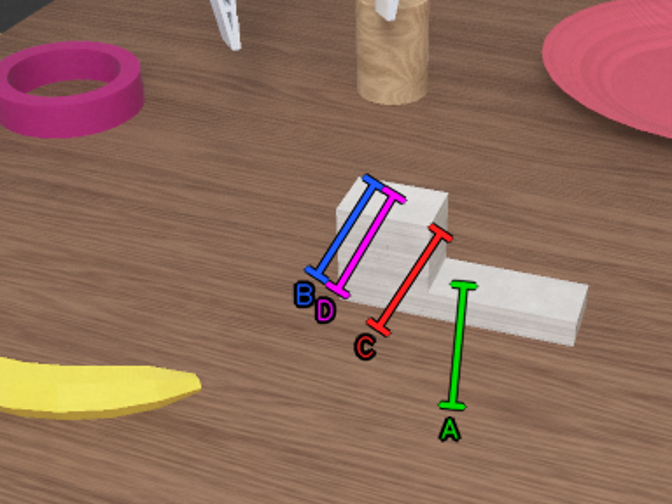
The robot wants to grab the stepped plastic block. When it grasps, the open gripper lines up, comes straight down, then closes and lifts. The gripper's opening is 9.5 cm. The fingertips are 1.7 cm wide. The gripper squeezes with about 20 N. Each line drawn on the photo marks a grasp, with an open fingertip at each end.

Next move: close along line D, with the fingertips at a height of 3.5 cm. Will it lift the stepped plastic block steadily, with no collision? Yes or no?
Yes
